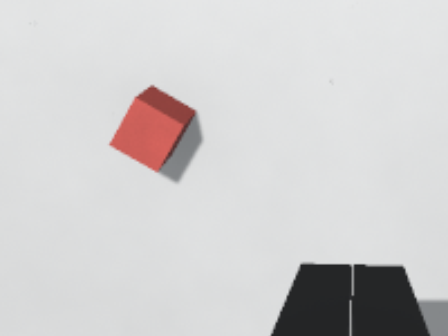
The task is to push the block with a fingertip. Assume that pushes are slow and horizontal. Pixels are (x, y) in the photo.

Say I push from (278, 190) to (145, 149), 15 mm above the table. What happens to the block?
It slides, and turns clockwise by about 60° (seen from above).
